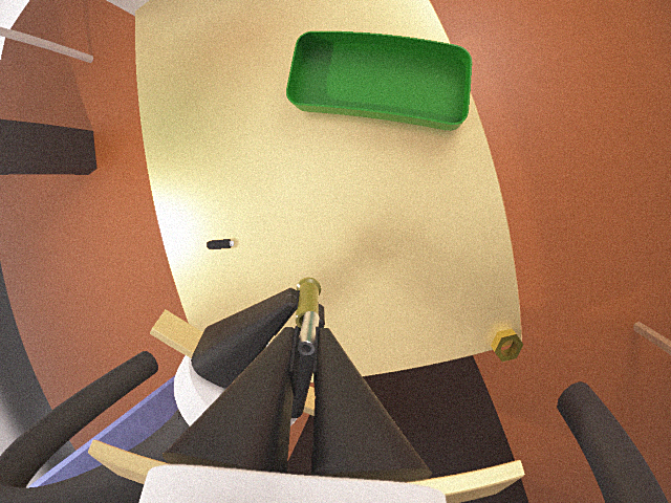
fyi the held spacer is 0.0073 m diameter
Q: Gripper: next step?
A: Tilt the held spacer's back end 4° right and 6° away from the camera, pivoting on its leading end. Shift the held spacer 2 mm left and 4 mm away from the camera. Then guide it straight in.
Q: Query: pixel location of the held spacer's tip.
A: (311, 317)
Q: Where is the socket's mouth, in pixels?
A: (306, 321)
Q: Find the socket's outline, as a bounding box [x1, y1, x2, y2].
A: [298, 314, 314, 327]
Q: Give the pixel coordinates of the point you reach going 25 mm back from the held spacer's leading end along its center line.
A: (306, 348)
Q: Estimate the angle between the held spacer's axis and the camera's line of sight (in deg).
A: 30°
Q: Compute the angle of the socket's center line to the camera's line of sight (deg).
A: 37°
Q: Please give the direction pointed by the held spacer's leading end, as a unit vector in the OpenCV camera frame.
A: [0.03, -0.29, 0.96]
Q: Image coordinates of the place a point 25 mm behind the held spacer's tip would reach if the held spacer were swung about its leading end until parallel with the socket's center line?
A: (309, 353)
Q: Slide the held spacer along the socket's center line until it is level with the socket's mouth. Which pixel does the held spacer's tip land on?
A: (311, 314)
